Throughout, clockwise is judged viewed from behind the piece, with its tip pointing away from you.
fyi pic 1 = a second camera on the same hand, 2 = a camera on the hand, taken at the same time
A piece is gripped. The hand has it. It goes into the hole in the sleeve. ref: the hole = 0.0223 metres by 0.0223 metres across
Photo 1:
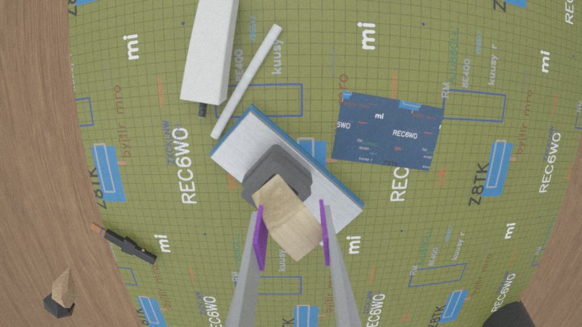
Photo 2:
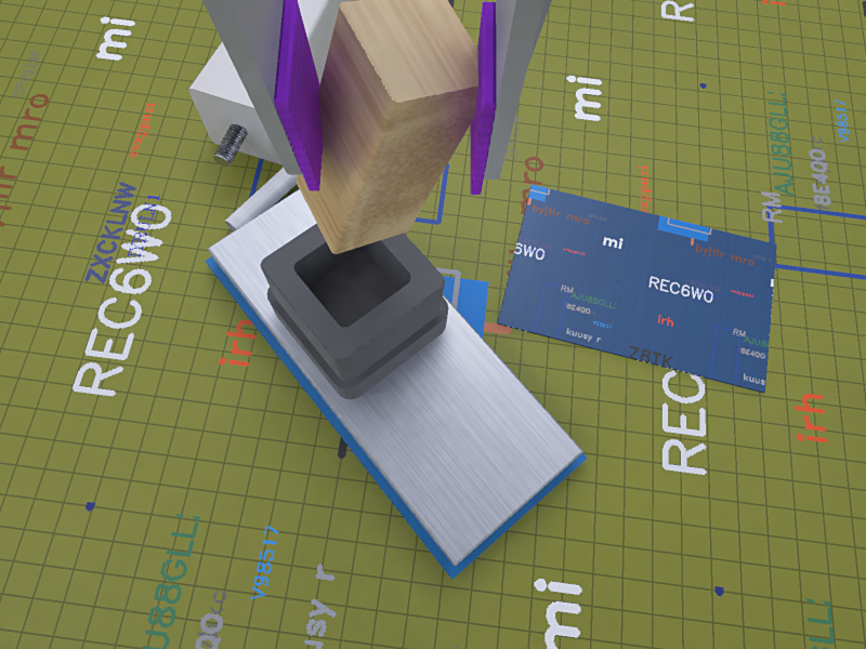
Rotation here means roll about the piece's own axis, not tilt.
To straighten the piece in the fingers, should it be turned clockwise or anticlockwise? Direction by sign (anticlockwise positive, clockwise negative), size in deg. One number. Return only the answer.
-30.4
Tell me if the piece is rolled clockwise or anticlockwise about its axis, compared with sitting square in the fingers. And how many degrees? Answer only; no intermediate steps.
anticlockwise, 30.4°
